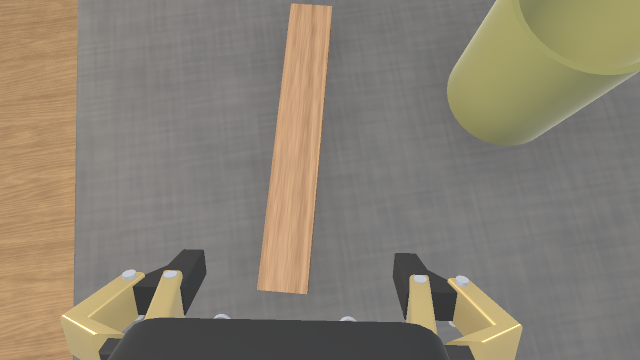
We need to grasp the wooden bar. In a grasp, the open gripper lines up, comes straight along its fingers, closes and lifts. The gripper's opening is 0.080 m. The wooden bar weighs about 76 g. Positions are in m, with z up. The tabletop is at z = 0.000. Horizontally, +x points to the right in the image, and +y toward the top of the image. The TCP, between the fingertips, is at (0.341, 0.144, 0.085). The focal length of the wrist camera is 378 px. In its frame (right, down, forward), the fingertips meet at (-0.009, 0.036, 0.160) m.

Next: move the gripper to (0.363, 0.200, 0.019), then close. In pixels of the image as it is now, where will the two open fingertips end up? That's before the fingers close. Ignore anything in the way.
(279, 175) and (406, 177)

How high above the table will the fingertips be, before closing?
0.019 m

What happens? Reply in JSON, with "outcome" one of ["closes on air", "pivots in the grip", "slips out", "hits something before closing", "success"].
{"outcome": "hits something before closing"}
